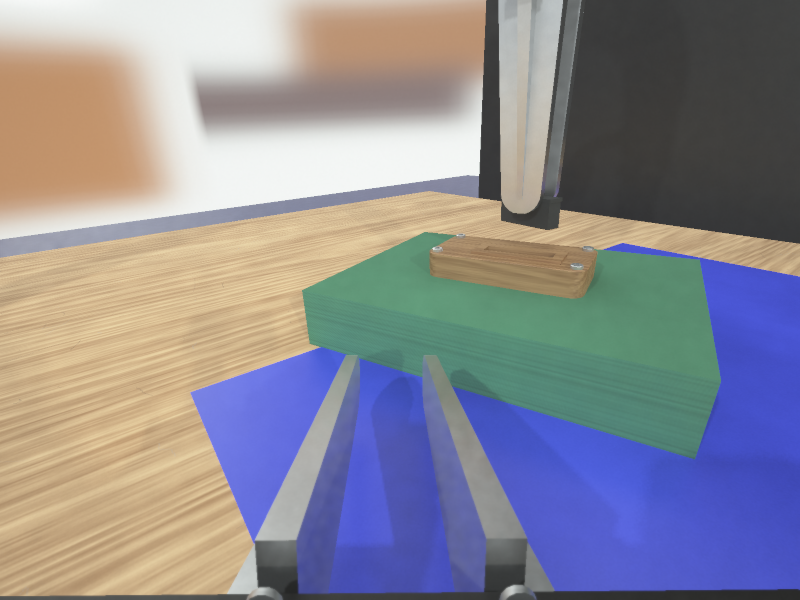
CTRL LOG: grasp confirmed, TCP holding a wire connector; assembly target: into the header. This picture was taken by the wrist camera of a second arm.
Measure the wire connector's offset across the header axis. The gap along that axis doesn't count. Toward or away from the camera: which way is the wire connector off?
Away from the camera
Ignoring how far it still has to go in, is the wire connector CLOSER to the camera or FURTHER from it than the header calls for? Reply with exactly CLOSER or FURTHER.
FURTHER
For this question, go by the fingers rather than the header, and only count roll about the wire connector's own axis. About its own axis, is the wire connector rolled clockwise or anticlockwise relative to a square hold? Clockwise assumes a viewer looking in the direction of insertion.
Clockwise
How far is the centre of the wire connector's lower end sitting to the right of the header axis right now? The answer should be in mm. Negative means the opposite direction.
3.8
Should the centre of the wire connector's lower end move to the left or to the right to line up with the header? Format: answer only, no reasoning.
Left
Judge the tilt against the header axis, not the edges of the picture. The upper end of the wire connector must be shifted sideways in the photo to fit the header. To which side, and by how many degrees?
Right, 2°
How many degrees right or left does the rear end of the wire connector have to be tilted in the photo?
2° right.
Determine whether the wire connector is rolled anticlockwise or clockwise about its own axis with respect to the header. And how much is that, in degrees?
31 deg clockwise
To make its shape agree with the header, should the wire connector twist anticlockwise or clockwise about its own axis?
Anticlockwise
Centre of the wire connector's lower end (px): (527,224)
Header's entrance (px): (518,251)
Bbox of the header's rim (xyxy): [483, 246, 556, 257]
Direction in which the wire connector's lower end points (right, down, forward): [0.06, 0.92, 0.38]
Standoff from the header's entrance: 11.1 mm
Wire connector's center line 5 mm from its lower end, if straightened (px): (528,216)
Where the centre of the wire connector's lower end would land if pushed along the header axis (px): (526,242)
